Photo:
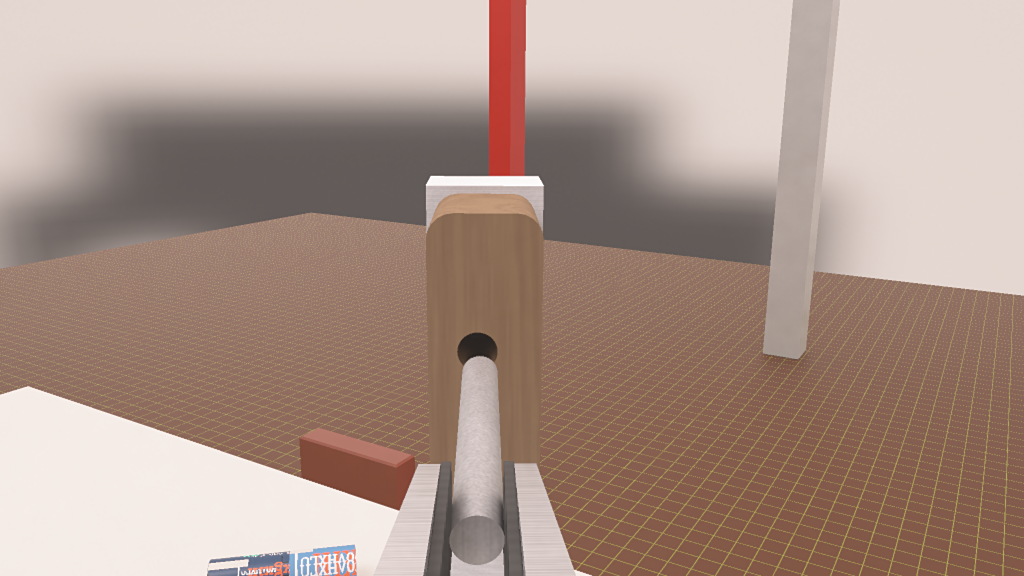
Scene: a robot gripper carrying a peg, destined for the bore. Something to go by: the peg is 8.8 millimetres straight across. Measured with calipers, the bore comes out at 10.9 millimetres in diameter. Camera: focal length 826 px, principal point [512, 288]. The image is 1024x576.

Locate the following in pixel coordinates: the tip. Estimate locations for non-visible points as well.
[479, 372]
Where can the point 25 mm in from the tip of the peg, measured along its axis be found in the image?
[479, 412]
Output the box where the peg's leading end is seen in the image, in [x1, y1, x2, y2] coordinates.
[462, 356, 497, 389]
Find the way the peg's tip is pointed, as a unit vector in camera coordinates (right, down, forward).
[-0.03, -0.24, 0.97]
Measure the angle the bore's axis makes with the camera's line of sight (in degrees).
19°
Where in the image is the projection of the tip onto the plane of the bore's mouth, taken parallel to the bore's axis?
[480, 351]
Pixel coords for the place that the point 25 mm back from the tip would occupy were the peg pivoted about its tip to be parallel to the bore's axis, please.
[479, 412]
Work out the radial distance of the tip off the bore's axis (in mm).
0.8 mm
